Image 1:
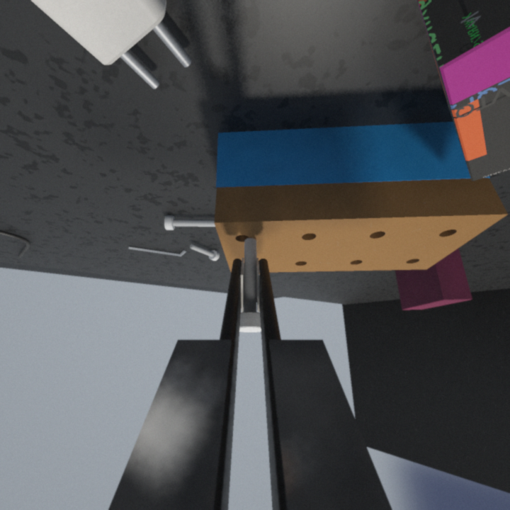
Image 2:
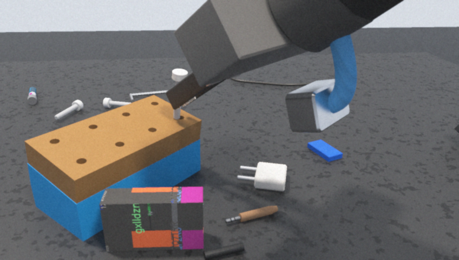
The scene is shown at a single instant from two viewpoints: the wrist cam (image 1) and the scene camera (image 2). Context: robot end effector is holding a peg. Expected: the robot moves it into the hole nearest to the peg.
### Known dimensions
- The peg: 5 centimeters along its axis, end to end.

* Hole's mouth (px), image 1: (242, 238)
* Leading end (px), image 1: (250, 239)
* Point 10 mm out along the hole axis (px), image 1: (242, 254)
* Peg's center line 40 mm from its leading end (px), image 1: (250, 309)
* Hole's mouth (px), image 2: (180, 117)
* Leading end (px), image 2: (176, 118)
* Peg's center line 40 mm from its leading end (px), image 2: (179, 81)
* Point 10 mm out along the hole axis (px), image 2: (181, 108)
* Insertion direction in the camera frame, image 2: [-0.13, 0.85, 0.51]
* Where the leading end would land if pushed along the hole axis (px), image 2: (176, 118)
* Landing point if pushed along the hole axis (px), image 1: (250, 239)
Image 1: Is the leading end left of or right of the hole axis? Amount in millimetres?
Right, 4.7 mm
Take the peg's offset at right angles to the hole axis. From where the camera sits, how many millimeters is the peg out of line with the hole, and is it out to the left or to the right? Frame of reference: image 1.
4.7 mm, to the right
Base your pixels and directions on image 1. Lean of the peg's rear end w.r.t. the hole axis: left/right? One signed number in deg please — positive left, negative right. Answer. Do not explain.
0
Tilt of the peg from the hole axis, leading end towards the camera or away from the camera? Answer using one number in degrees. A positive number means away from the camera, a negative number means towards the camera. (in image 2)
0
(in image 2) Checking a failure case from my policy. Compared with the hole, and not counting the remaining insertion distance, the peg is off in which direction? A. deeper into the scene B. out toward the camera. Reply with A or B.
B
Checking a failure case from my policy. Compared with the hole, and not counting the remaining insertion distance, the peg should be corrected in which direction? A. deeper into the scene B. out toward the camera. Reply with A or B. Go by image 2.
A
